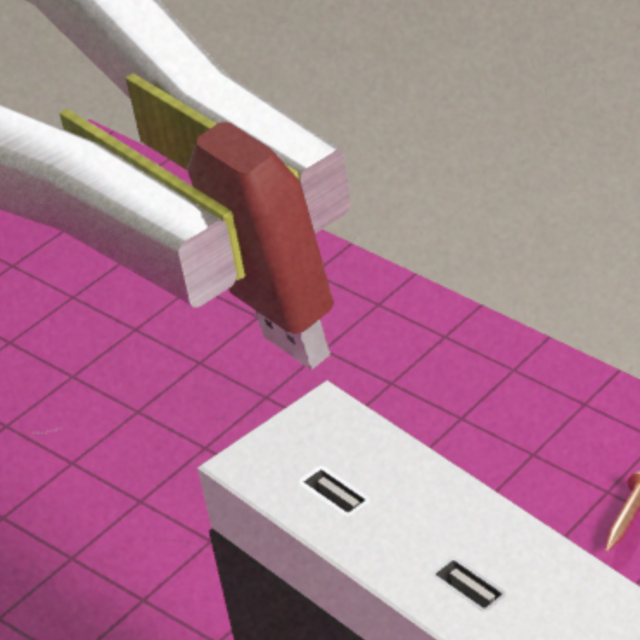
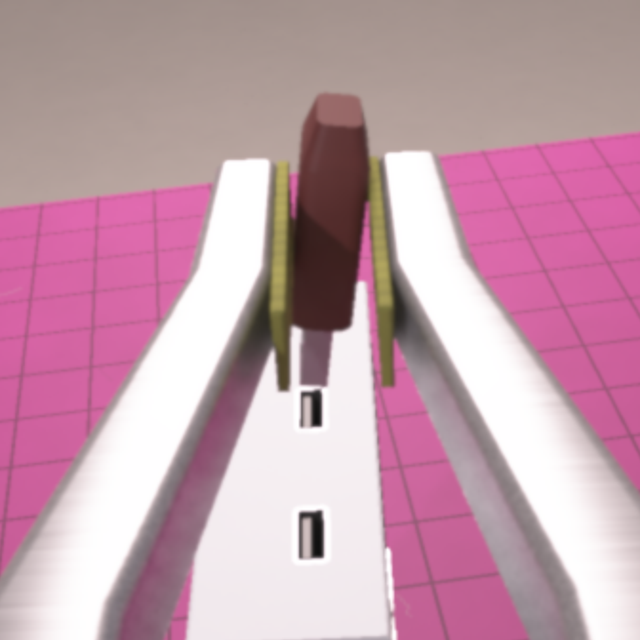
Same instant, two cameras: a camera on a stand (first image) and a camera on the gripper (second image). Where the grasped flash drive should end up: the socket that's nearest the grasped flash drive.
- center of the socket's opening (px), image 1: (334, 491)
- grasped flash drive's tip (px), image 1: (296, 345)
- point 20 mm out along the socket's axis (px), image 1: (322, 412)
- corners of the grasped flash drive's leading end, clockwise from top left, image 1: (262, 337), (281, 321), (330, 354), (311, 371)
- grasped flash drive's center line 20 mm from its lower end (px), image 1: (270, 263)
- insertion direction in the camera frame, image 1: [-0.04, 0.65, 0.76]
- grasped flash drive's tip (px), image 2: (313, 366)
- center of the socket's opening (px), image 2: (311, 534)
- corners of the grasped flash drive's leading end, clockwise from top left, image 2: (299, 344), (326, 346), (327, 389), (298, 387)
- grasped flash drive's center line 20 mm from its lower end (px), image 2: (324, 257)
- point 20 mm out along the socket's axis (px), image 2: (303, 445)
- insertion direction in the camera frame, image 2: [0.07, 0.86, 0.51]
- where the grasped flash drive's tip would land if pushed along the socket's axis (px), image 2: (327, 536)
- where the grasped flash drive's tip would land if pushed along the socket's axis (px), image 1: (320, 497)
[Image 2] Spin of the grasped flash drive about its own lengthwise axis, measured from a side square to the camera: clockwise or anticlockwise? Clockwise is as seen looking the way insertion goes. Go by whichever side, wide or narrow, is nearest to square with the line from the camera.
anticlockwise
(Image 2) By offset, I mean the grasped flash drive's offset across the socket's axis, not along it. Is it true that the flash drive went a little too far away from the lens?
No
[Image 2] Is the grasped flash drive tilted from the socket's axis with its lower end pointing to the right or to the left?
left
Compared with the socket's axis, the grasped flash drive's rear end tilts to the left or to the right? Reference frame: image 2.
right
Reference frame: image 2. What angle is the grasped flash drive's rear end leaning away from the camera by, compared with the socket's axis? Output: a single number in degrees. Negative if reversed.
+2
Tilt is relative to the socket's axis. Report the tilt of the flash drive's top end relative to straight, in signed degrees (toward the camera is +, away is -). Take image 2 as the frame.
-2°
